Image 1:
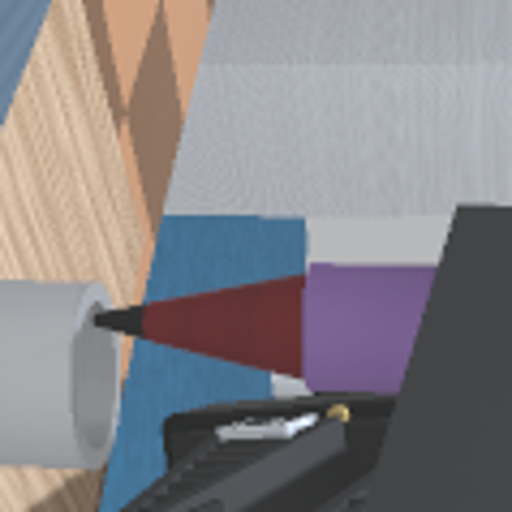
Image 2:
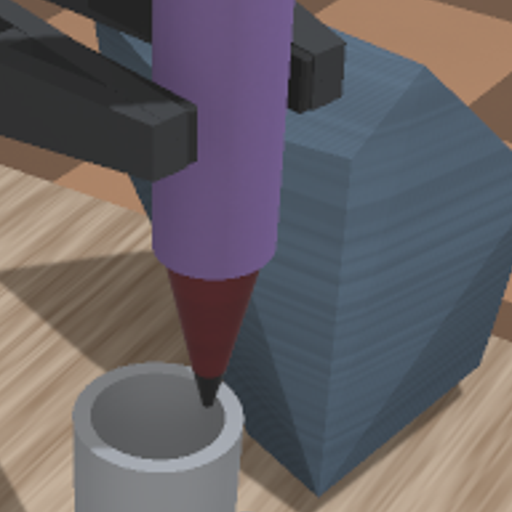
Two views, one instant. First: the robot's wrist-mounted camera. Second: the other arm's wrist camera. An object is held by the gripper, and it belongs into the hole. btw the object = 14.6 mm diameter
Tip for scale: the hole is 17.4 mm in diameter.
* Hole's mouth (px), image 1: (97, 376)
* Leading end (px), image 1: (94, 319)
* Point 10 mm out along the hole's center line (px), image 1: (179, 378)
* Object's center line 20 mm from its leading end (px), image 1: (263, 325)
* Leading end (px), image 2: (207, 404)
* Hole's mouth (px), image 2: (157, 415)
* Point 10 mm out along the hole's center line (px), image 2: (159, 354)
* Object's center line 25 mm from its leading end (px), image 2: (213, 245)
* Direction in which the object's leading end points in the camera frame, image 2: [0.08, 0.74, 0.67]
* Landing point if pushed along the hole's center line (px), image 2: (207, 405)
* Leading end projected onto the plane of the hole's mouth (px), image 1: (93, 319)
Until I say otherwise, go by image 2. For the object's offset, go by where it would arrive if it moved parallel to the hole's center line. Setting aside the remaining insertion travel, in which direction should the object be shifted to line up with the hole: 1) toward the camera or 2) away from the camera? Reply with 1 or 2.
1
